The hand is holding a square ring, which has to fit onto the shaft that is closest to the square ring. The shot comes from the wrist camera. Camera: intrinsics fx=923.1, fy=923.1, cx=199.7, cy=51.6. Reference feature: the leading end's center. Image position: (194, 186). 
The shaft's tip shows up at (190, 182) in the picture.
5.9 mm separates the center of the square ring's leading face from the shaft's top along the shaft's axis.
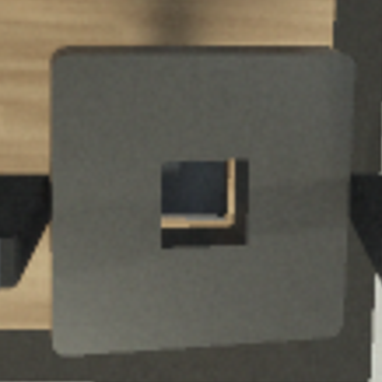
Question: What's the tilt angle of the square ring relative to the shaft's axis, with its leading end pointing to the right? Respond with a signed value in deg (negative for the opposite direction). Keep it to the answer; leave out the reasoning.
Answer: -4.3

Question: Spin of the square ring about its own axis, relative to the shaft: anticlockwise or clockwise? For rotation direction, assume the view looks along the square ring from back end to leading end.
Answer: anticlockwise

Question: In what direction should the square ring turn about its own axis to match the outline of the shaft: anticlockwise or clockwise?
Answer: clockwise

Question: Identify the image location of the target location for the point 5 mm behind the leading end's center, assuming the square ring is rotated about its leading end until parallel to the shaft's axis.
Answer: (197, 191)

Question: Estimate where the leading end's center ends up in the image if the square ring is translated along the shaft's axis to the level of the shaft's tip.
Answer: (190, 181)

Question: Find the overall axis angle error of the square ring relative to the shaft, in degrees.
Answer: 9.1
